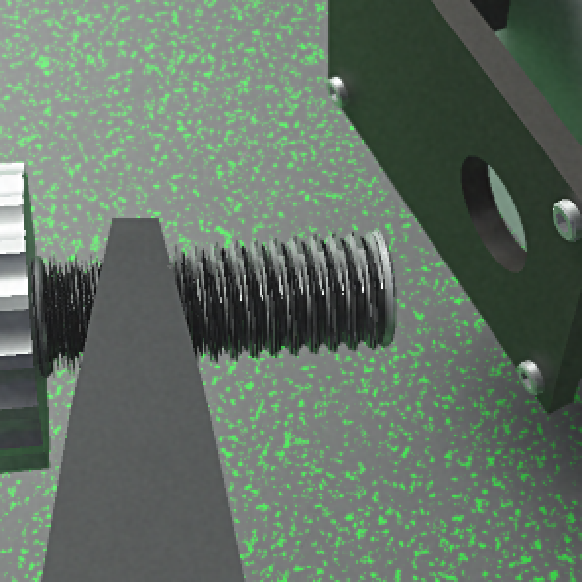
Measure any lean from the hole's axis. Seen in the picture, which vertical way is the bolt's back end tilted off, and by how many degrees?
Up, 19°

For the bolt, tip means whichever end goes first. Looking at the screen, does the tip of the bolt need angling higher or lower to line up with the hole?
Higher

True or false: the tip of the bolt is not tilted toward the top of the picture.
True

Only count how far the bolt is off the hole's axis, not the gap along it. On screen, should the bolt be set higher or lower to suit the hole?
higher

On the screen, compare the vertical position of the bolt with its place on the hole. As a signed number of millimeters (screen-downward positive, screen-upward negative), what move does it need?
-3.8 mm

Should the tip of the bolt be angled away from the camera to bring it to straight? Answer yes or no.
yes

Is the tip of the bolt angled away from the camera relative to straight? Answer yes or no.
no

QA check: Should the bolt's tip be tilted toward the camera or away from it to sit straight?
The tip should be tilted 5° away from the camera.
